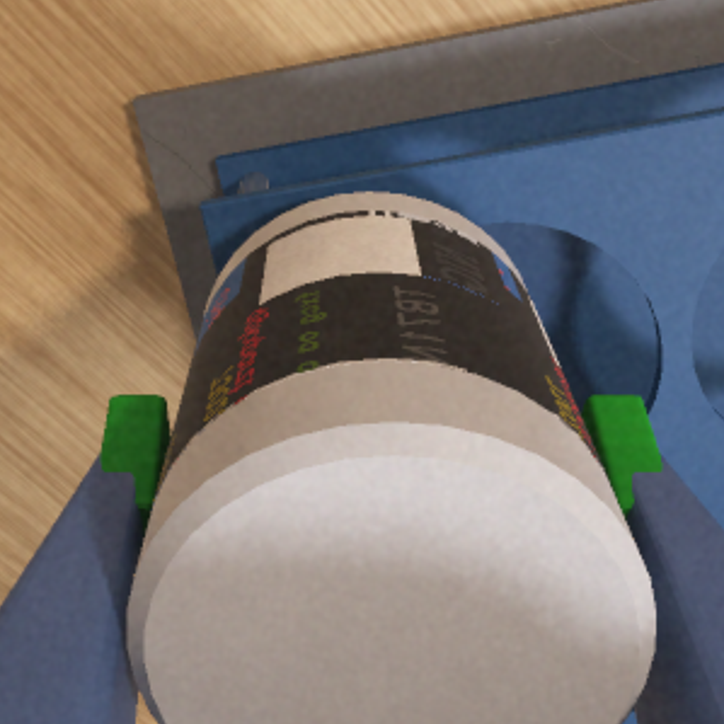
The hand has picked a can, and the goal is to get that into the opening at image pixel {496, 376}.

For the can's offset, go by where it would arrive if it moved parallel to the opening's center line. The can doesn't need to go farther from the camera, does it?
Yes, it does.

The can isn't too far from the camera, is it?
No, it isn't.

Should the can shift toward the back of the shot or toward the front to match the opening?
Toward the back

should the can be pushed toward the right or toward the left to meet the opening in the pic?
toward the right
